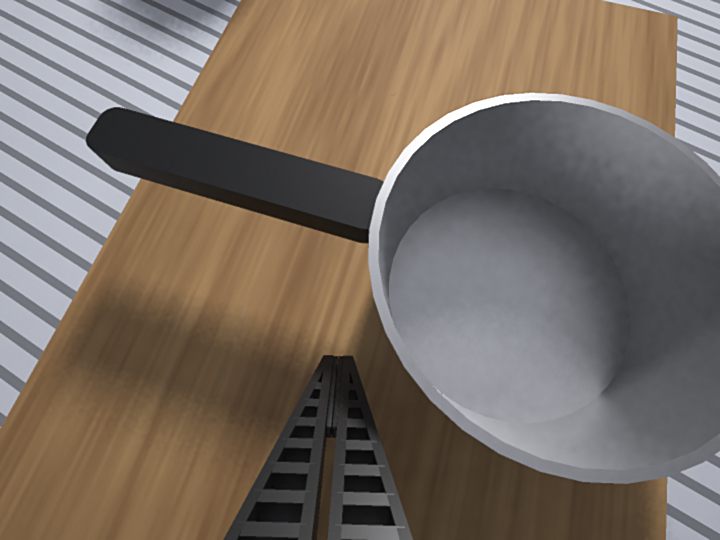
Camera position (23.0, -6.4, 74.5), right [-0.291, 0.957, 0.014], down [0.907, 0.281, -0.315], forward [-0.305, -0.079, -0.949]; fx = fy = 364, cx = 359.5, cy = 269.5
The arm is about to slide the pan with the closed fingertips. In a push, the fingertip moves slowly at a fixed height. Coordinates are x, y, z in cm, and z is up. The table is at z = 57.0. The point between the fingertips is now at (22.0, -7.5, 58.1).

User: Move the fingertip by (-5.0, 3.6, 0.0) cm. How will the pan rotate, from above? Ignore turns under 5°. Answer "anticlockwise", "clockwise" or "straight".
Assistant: clockwise
